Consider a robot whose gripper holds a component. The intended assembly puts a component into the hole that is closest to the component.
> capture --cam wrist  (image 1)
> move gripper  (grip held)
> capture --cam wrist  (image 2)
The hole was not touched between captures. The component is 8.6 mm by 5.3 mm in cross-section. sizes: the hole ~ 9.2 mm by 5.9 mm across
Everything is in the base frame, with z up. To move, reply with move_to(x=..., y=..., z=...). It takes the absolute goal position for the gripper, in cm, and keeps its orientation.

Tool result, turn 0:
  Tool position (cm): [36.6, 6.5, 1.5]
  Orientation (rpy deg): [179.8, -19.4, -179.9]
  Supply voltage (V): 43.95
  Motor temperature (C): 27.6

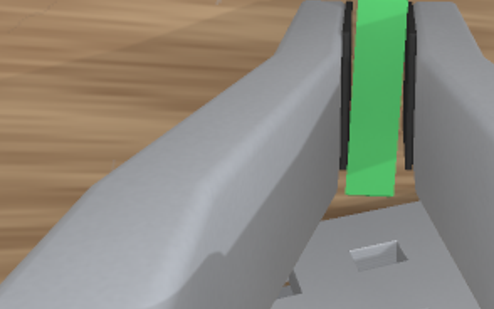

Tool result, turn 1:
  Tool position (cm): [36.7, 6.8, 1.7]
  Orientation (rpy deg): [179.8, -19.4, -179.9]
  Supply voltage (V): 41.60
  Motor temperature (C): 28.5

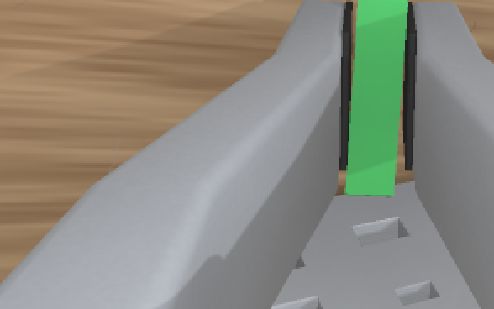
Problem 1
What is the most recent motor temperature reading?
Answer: 28.5 C

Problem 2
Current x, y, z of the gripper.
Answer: [36.7, 6.8, 1.7]
